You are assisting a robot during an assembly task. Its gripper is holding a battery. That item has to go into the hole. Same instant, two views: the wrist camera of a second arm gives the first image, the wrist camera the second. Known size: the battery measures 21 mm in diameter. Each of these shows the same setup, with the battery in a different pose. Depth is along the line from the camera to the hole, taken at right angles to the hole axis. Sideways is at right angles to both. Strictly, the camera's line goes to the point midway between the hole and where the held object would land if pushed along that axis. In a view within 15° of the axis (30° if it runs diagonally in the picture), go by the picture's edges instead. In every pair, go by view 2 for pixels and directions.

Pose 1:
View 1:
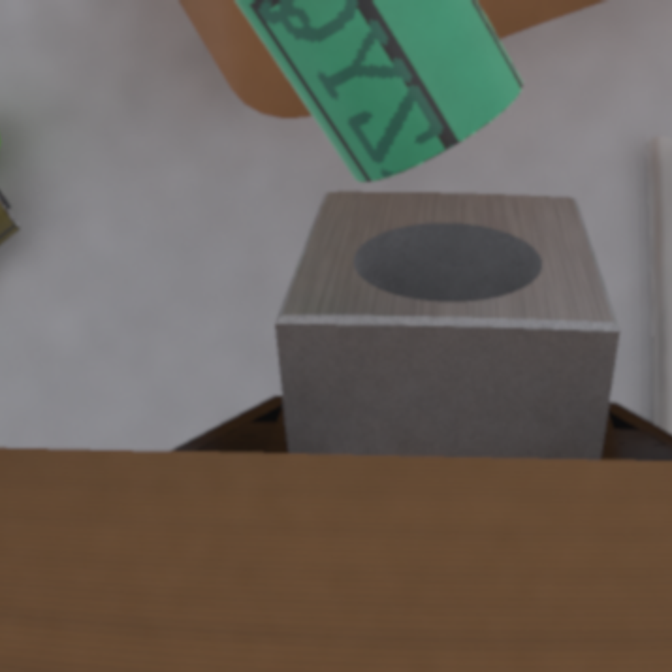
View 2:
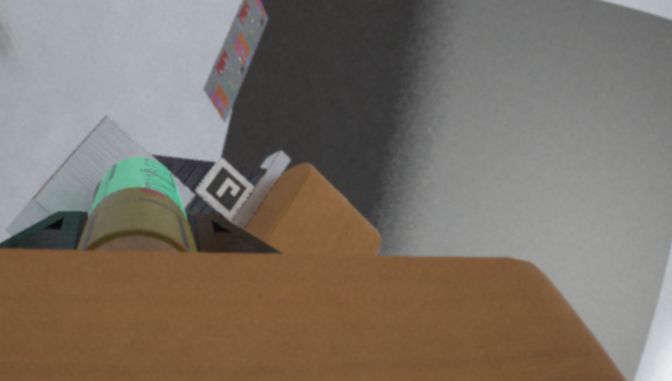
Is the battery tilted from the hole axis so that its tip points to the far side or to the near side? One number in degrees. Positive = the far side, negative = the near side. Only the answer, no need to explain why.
29

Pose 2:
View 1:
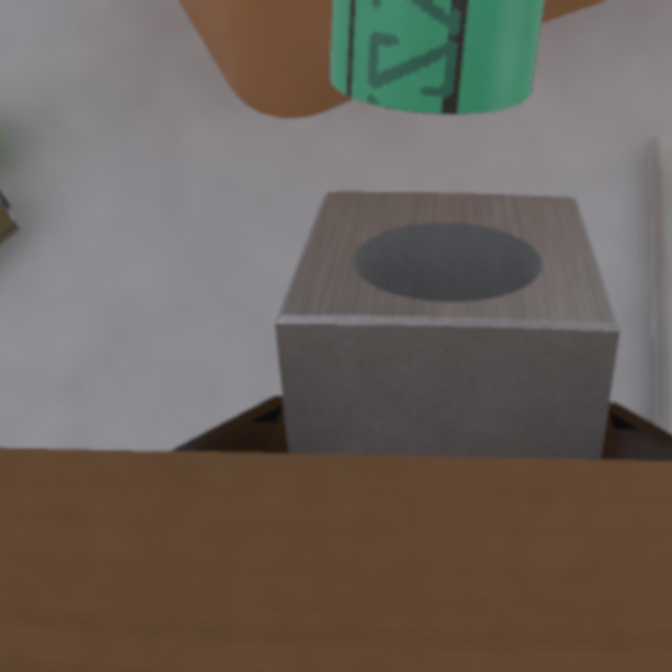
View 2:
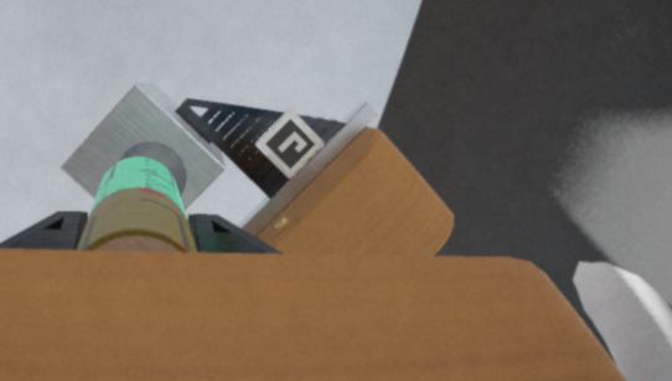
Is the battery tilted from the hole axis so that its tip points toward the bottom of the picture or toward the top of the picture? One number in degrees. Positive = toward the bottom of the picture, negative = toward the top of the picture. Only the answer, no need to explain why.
-1

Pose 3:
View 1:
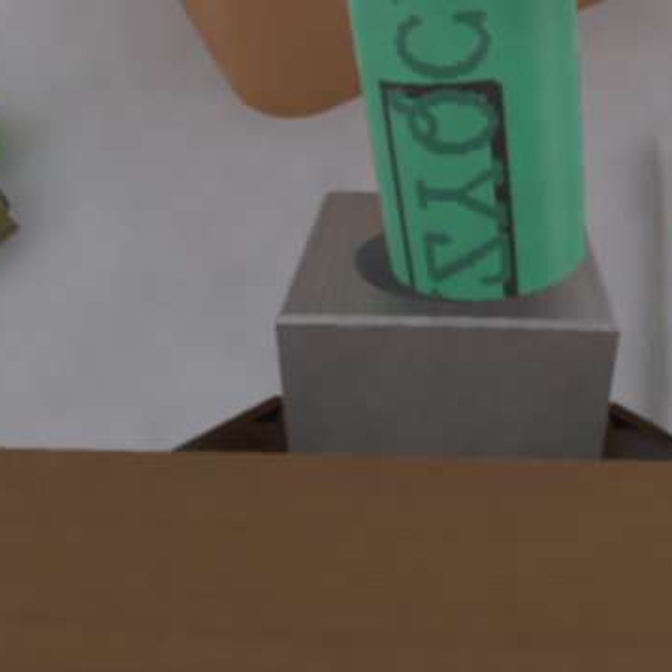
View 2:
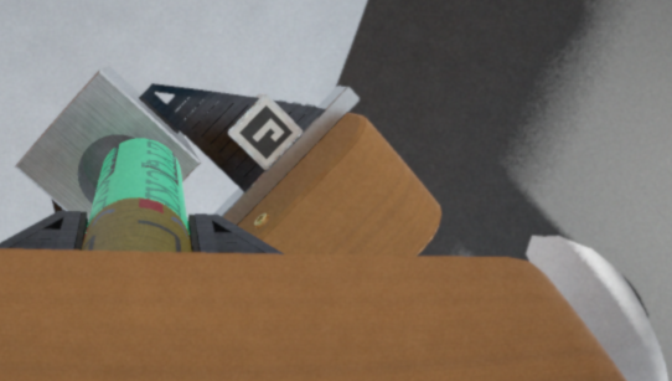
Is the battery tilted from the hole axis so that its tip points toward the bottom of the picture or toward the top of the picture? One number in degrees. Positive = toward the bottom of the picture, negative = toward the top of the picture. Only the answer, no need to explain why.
-8

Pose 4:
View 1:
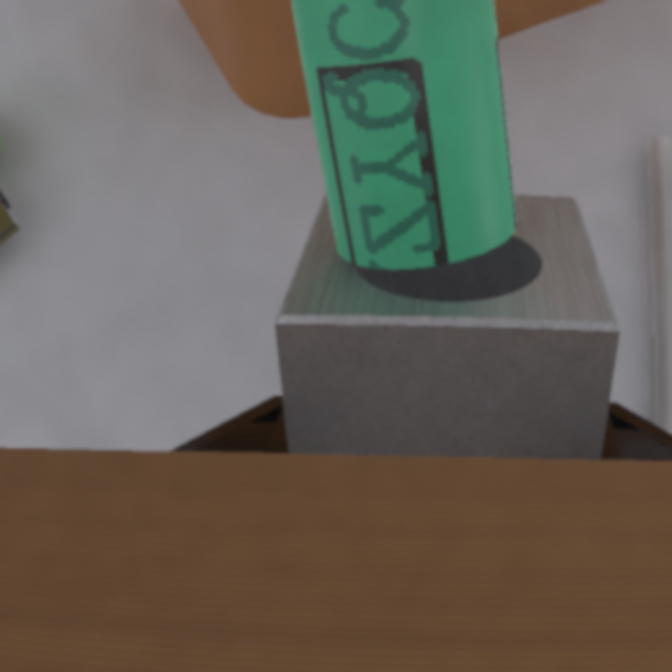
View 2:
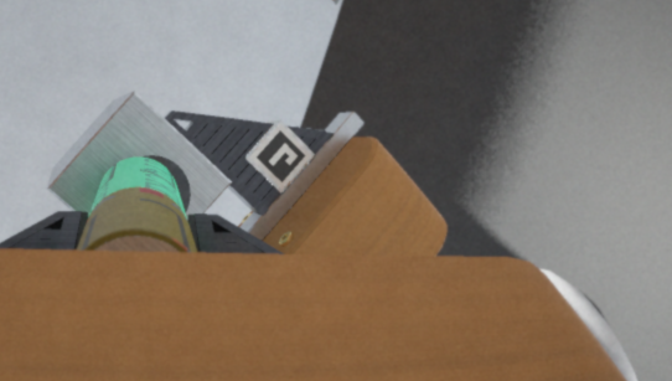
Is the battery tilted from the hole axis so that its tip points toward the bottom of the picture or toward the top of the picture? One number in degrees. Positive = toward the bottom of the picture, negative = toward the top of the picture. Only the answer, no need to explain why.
-4

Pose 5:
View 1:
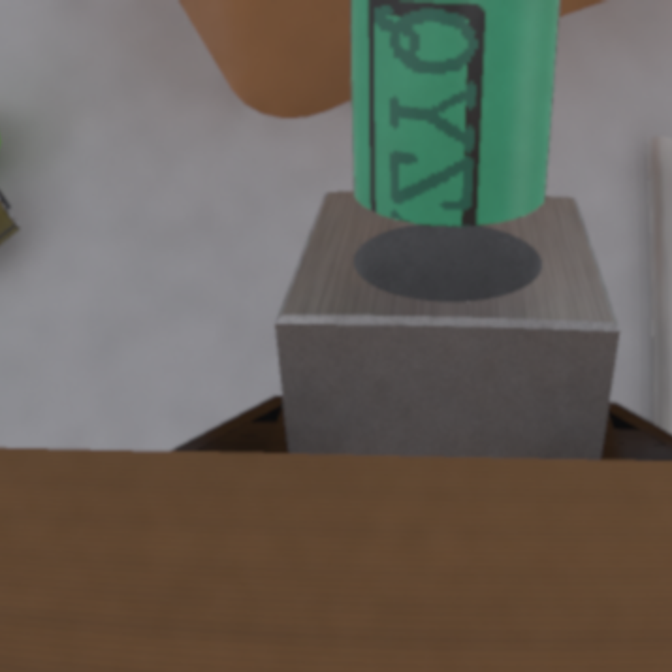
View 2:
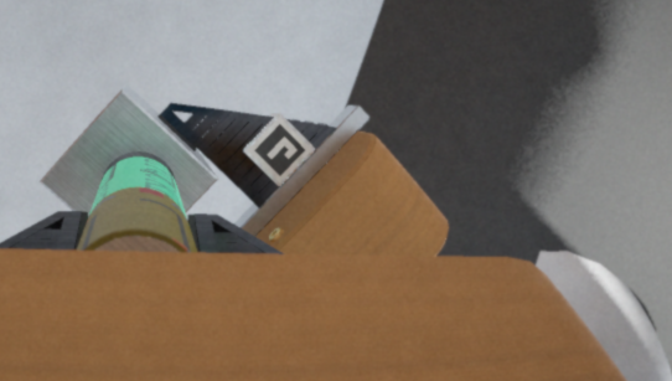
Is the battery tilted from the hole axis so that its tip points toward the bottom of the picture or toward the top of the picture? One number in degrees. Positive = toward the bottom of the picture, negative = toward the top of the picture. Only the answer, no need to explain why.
0

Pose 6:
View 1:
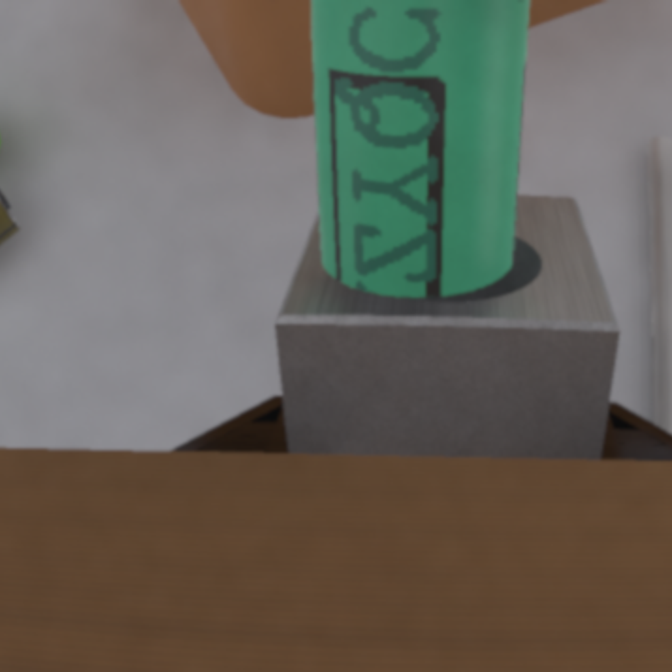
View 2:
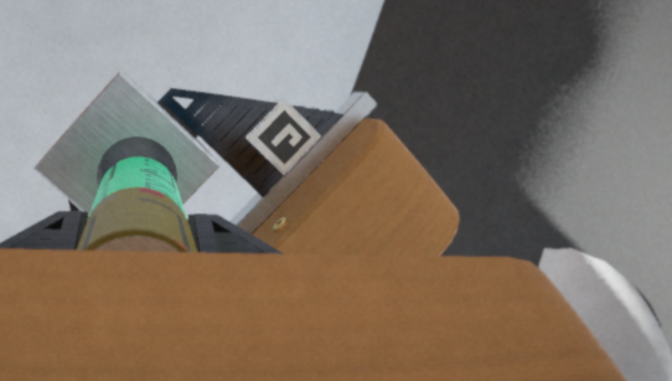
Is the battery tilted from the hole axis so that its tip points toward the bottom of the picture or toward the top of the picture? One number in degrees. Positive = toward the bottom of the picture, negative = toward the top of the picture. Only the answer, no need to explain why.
0
